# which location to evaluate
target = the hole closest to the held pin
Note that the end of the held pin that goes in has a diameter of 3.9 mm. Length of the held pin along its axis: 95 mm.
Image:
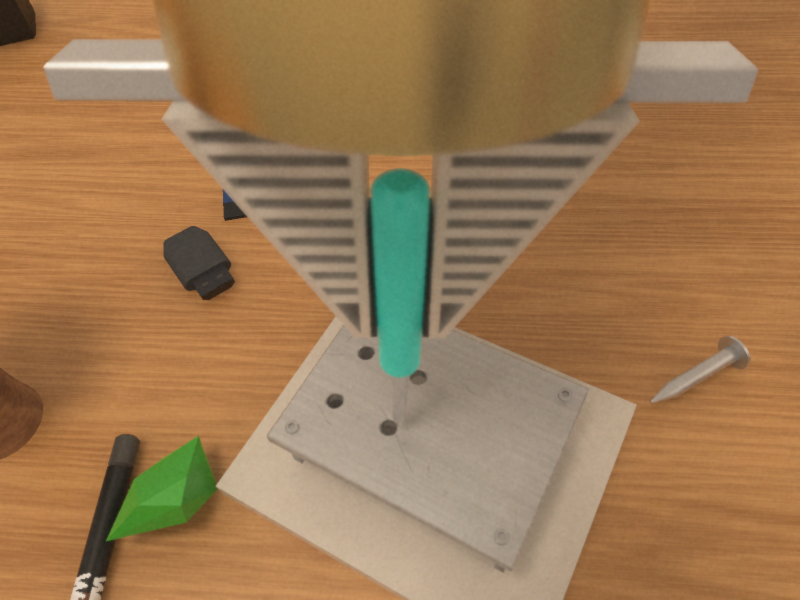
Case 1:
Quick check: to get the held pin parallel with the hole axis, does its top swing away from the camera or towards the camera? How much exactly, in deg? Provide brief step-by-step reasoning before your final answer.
If it were straight, the held pin would be seen about 24° from end-on
It's seen about 24° from end-on
Its top leans 24 - 24 = 0°
So: 0°

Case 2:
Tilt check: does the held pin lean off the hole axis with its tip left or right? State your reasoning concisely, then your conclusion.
Tip at (399, 424)
50 mm back along its center line: (399, 330)
If it were straight, that would be at (387, 330)
The difference has a component of 12.3 px right
At about 4.59 px/mm, that's 12.3 / 4.59 = 2.7 mm
Its top leans asin(2.7 / 50) = 3° that way, so its tip points left
So: Left

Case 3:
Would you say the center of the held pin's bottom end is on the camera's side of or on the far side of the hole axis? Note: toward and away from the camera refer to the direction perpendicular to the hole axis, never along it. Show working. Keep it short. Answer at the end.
Tip at (399, 424), hole at (388, 426)
Gap along the axis ≈ 2.8 mm
Pushed straight in, it lands at (400, 428)
Its miss has a component of 3.6 px towards the camera
Scale that way ≈ 3.27 px/mm
Offset = 3.6 / 3.27 = 1.1 mm
So: Camera's side
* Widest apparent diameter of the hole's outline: 17 px
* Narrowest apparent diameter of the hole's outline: 15 px
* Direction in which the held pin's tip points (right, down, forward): [0.00, 0.57, 0.82]
